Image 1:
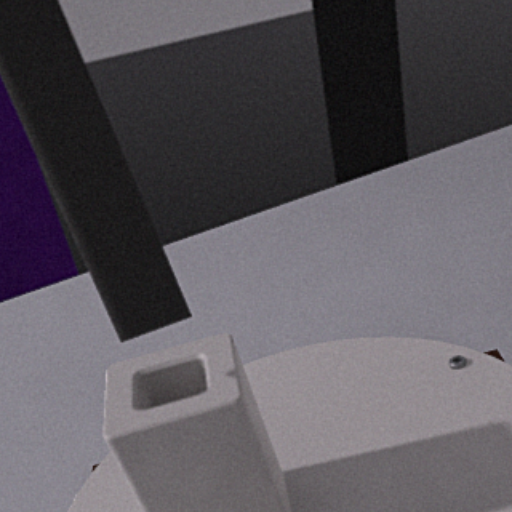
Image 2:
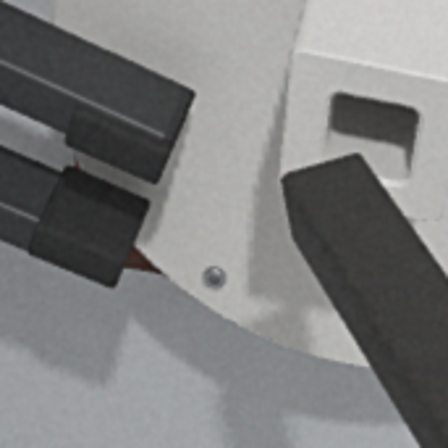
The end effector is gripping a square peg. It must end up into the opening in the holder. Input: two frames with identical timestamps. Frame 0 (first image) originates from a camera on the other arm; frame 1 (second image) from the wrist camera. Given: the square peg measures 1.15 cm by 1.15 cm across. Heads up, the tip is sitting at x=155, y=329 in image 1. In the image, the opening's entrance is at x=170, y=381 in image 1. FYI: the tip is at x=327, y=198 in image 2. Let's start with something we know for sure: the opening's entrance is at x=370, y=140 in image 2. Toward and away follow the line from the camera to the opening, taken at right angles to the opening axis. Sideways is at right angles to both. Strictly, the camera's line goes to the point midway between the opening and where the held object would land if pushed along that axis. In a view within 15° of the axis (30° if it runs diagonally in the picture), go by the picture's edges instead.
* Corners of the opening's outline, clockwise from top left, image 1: x=135, y=372, x=202, y=353, x=207, y=390, x=136, y=410
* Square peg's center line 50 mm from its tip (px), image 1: x=16, y=9
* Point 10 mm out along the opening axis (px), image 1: x=149, y=333
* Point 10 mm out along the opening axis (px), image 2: x=363, y=181
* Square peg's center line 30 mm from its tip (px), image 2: x=413, y=329
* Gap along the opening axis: 12.6 mm
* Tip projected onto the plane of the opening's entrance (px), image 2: x=338, y=146
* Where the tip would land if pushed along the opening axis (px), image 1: x=182, y=391
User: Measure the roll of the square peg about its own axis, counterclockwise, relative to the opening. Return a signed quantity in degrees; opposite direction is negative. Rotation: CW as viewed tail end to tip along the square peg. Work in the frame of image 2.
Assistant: 14.1
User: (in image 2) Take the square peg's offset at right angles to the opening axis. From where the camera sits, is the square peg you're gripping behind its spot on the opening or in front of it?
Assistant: Behind
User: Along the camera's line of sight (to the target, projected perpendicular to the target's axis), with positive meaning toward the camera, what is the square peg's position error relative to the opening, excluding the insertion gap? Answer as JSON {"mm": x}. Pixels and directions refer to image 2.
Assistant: {"mm": -2.2}
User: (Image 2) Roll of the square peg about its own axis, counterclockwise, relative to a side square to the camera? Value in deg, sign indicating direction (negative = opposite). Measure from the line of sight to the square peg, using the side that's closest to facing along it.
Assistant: -19.7
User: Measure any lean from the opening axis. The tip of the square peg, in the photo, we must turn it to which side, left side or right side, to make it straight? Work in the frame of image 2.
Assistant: right
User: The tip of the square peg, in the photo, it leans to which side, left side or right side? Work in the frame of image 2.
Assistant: left
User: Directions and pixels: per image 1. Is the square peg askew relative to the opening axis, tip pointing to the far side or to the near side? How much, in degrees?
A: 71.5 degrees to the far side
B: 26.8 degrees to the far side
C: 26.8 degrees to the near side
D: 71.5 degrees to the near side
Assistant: C
